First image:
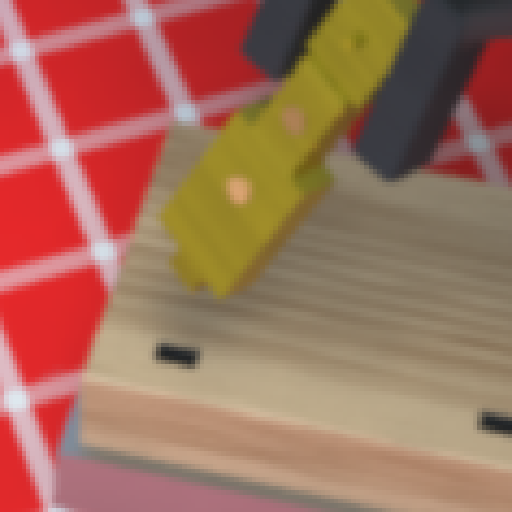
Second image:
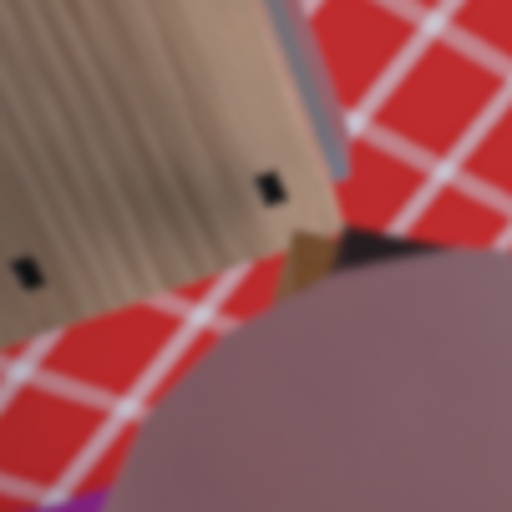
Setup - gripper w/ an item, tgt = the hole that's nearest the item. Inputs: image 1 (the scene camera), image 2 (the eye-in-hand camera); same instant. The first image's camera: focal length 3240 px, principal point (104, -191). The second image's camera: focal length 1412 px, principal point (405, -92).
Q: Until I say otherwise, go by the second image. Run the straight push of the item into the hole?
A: No. Swing the item's back end 3° right and 23° to the far side, pivoting on its tip. Turn it 34° counterclockwise, as seen from its back end. Move the item 1.8 mm left and 1.3 mm to the far side. Then guide it straight in.
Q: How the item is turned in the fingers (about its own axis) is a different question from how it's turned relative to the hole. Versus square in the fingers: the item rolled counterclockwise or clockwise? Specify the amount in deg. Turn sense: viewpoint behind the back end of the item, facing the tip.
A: Can't tell exactly from this view: probably between 8° clockwise and 22° counterclockwise. A closer look or another angle would help.
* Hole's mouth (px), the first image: (176, 355)
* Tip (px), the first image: (185, 275)
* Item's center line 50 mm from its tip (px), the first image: (367, 41)
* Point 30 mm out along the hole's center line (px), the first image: (186, 193)
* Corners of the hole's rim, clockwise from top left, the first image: (159, 343), (199, 351), (194, 368), (154, 359)
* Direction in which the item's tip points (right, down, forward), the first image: [-0.41, 0.64, 0.65]
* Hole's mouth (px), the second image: (271, 189)
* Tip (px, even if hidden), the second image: (302, 272)
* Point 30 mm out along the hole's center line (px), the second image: (303, 361)
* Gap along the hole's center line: 17.6 mm
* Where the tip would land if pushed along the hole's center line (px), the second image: (283, 178)
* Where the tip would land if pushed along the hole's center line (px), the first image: (180, 368)
